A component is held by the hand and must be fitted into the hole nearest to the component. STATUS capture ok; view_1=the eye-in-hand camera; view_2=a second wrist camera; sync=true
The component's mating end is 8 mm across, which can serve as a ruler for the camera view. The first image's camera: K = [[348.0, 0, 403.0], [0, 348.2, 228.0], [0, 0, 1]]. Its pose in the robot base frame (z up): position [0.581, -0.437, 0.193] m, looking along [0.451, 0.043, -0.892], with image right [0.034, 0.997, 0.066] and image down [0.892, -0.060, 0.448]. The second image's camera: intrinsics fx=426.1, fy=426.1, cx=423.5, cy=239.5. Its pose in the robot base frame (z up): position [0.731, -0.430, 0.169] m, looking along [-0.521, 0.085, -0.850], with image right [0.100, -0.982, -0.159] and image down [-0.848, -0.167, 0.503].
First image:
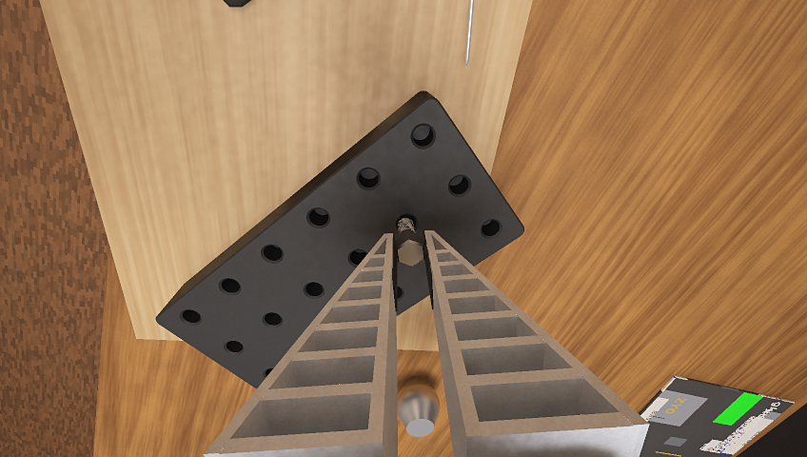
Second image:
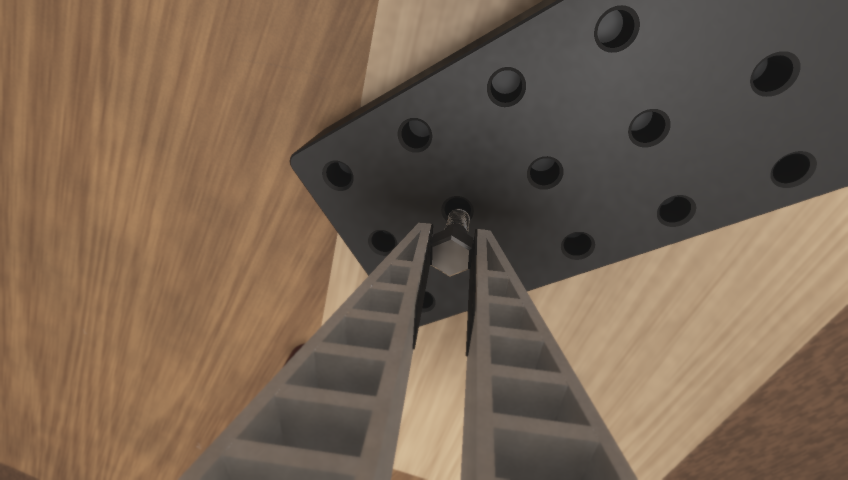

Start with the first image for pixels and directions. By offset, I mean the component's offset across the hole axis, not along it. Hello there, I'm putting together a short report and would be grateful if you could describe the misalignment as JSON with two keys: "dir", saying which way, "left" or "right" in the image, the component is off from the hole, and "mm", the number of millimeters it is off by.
{"dir": "left", "mm": 1}

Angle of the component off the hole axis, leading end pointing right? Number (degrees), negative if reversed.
0

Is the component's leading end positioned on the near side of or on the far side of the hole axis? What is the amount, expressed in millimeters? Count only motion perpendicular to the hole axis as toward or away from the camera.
1 mm to the near side

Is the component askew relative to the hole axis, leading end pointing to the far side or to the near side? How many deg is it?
2 degrees to the near side

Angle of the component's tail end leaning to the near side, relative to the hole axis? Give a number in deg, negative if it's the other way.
-2
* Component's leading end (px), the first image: (405, 224)
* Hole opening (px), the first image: (407, 223)
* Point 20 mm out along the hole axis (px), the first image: (410, 242)
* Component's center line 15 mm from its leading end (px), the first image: (408, 239)
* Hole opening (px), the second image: (457, 210)
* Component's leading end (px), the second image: (459, 218)
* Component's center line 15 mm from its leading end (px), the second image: (454, 238)
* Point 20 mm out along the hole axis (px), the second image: (451, 238)
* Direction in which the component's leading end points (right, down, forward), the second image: [0.17, -0.47, 0.87]
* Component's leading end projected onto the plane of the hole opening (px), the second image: (459, 214)
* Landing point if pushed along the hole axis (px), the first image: (405, 221)

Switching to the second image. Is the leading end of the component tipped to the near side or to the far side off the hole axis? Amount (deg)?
2 degrees to the far side

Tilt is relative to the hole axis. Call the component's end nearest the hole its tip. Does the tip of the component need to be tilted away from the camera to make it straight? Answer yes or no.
no
